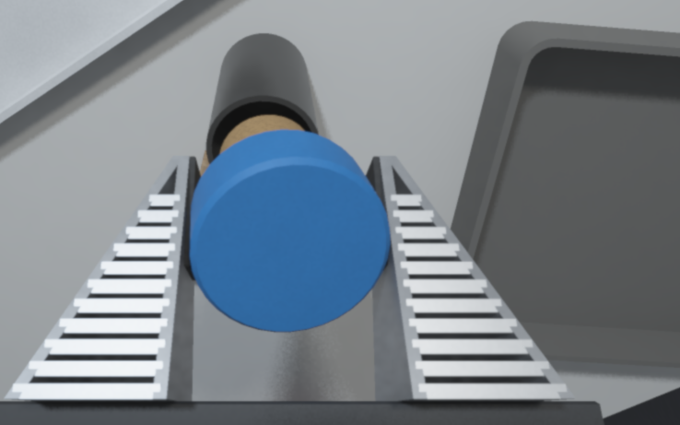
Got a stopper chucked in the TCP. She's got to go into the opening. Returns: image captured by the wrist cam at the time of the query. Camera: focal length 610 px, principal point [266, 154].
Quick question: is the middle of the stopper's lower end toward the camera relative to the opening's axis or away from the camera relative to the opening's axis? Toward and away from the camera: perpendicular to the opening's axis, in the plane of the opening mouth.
toward
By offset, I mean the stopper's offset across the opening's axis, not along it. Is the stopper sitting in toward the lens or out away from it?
in
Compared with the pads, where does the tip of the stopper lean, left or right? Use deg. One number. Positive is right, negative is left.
-6.0
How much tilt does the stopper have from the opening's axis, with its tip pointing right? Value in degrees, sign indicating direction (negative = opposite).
-6.0
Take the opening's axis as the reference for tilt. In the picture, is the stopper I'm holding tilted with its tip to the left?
Yes
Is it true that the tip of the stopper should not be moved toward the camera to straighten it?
No
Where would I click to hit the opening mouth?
[263, 149]
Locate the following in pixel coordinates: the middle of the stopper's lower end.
[267, 160]
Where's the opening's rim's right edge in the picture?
[314, 149]
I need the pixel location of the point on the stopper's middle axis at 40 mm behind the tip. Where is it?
[291, 250]
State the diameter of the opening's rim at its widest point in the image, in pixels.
103 px
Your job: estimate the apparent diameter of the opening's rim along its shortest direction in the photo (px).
92 px
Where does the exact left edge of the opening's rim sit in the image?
[211, 148]
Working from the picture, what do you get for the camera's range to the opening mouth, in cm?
15.3 cm
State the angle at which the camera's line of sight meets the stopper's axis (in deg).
23.8°
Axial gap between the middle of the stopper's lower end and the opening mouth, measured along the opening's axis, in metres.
0.0101 m
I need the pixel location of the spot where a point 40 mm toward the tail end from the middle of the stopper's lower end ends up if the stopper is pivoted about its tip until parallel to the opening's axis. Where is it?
[267, 266]
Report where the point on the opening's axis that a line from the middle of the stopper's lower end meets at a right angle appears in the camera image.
[262, 168]
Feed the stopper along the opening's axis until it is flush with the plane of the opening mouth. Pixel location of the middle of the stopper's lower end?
[267, 142]
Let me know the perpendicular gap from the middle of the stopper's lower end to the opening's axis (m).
0.0022 m
